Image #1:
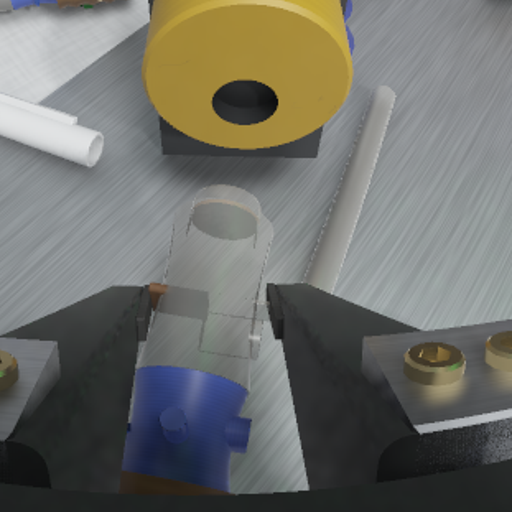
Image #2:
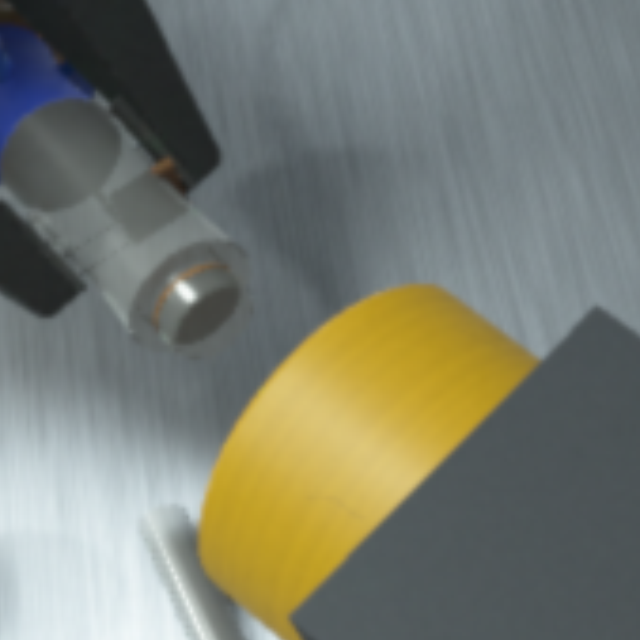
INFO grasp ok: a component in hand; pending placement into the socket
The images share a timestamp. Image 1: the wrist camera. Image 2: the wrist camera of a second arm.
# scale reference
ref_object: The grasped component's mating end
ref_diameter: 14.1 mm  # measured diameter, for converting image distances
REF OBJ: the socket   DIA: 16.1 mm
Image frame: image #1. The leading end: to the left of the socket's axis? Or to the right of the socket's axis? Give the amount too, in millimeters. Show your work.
Leading end at [227, 203], socket at [245, 103]
Gap along the axis ≈ 29.4 mm
Pushed straight in, it lands at [230, 101]
Its miss has a component of 15.0 px left
Scale that way ≈ 4.15 px/mm
Offset = 15.0 / 4.15 = 3.6 mm
So: 3.6 mm left

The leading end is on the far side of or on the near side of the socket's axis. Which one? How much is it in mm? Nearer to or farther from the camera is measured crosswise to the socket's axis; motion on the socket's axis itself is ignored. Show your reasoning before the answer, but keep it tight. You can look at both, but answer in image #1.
Image #1: leading end at [227, 203], socket at [245, 103]
Image #2: leading end at [215, 323], socket at [344, 459]
Let g be the gap along the axis, d the offset away from image #1's camera, and s the offset to the right in image #1
s ≈ -3.6 mm
In image #1 it looks 21.0 mm out along the axis: 0.73 g + 0.68 d + 0.01 s = 21.0
In image #2 it looks 26.6 mm out along the axis: 0.91 g - 0.4 d + 0.12 s = 26.6
Solving: g = 29.4 mm, d = -0.6 mm
So: 0.6 mm to the near side

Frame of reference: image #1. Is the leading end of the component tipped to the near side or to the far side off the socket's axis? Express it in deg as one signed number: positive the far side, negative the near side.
0

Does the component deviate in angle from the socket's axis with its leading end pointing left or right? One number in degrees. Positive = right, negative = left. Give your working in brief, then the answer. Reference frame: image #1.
Leading end at [227, 203]
50 mm back along its center line: [180, 438]
If it were straight, that would be at [222, 442]
The difference has a component of 42.7 px left
At about 5.93 px/mm, that's 42.7 / 5.93 = 7.2 mm
Its back end leans asin(7.2 / 50) = 8° that way, so its leading end points right
So: +8

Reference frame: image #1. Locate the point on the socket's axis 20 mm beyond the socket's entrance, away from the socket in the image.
[245, 169]

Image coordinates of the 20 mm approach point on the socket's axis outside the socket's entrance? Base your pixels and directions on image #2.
[243, 378]

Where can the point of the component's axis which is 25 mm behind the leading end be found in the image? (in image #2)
[117, 217]

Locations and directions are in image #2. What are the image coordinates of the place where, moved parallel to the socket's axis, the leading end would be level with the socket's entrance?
[362, 440]

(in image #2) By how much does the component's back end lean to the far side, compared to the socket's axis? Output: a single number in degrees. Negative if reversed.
+2
